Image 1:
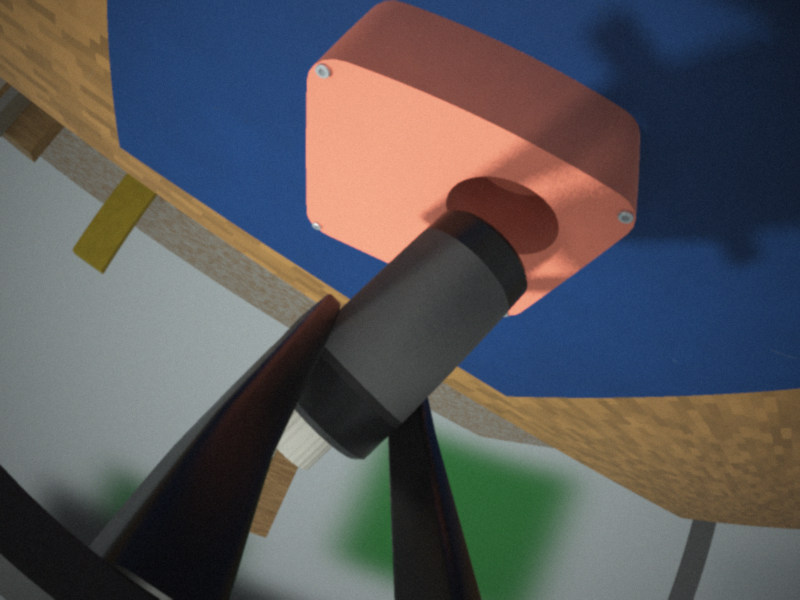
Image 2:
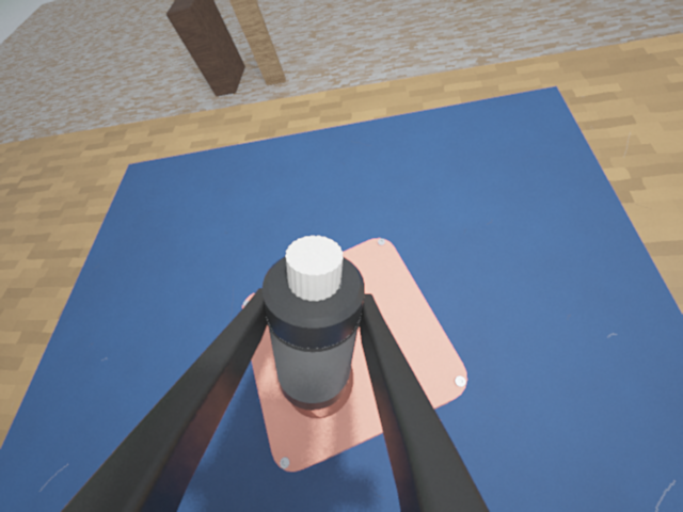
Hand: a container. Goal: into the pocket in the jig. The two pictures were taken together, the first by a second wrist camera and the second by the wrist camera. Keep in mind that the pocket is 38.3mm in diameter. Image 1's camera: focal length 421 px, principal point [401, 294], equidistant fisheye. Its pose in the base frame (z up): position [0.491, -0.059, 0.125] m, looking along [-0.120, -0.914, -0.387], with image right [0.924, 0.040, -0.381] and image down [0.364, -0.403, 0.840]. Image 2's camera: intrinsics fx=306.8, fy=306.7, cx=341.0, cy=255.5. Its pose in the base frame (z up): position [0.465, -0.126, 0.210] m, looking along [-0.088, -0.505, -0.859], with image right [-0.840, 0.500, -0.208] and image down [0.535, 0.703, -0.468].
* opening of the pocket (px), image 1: [501, 219]
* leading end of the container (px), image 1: [486, 250]
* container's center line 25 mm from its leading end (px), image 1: [430, 307]
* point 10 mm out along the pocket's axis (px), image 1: [493, 242]
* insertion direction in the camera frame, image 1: [0.38, -0.84, 0.39]
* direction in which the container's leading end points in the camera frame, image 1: [0.70, -0.68, 0.20]
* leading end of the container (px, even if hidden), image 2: [313, 374]
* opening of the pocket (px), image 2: [318, 378]
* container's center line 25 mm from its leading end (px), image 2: [314, 349]
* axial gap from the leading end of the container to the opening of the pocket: 14.1 mm
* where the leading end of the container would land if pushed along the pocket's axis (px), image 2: [321, 378]
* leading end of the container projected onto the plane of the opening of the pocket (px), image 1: [498, 216]
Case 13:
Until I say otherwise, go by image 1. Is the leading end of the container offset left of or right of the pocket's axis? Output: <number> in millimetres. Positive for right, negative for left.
-1.2
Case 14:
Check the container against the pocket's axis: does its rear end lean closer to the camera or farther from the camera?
farther
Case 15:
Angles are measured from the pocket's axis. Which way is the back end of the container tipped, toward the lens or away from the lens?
Away from the lens
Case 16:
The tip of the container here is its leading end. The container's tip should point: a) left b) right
a
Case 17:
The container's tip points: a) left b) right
b
